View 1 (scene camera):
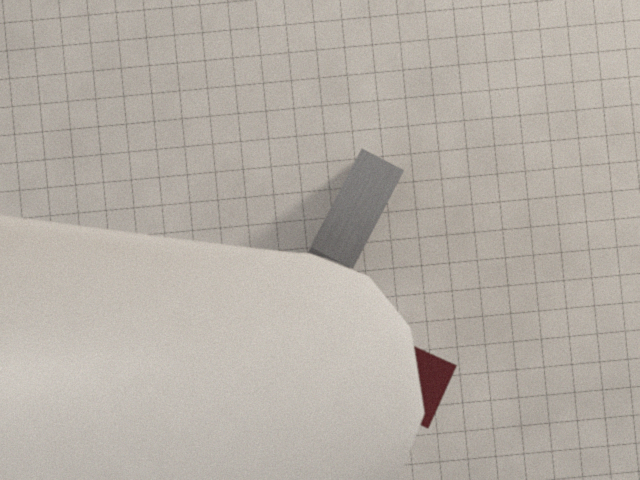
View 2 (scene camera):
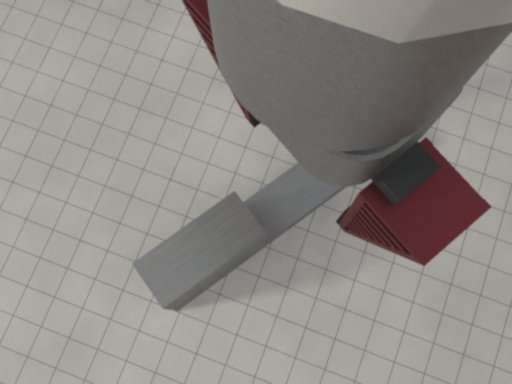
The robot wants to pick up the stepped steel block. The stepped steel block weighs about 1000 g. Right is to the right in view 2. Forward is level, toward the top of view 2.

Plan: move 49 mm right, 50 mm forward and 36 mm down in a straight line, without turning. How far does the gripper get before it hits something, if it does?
All the way
